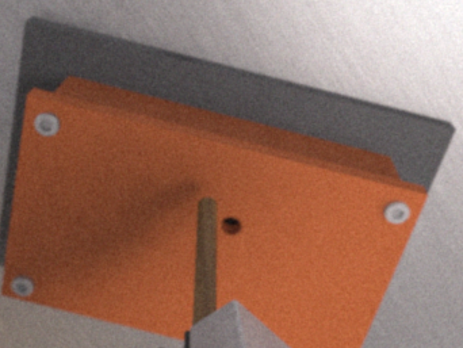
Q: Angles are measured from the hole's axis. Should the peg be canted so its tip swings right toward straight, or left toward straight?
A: Right

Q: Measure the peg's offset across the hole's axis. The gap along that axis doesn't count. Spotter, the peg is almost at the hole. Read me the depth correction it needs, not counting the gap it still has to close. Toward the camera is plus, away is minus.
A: -9.8 mm

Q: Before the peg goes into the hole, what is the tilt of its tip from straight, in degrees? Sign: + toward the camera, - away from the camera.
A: +11°

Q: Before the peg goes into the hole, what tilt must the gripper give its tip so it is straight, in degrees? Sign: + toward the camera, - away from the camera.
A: -11°

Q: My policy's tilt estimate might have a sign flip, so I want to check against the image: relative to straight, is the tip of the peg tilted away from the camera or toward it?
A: The tip is tilted toward the camera.

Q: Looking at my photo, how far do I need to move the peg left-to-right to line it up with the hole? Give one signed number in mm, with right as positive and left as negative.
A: +5.7 mm

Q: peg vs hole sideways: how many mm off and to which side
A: 5.7 mm, left
